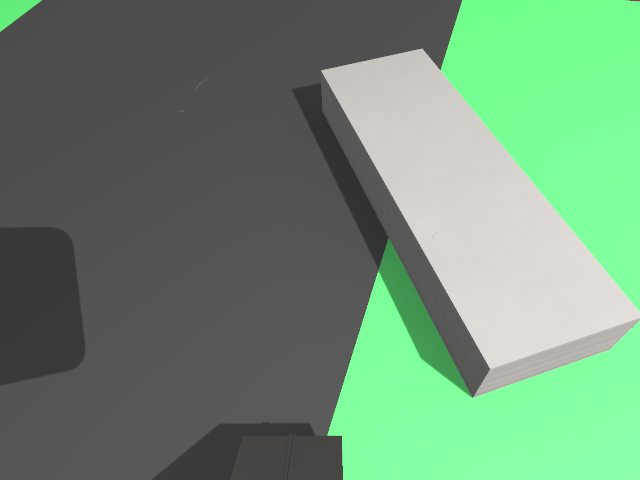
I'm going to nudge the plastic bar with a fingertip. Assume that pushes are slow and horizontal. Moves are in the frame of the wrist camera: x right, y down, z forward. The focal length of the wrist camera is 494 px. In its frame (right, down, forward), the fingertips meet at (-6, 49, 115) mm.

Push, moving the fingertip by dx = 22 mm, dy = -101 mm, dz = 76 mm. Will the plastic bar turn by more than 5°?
Yes

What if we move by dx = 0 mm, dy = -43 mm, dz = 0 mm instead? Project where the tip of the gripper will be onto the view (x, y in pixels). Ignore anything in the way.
(292, 265)

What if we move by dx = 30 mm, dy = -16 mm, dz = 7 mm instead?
(417, 374)

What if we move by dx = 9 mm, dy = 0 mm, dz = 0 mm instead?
(333, 451)
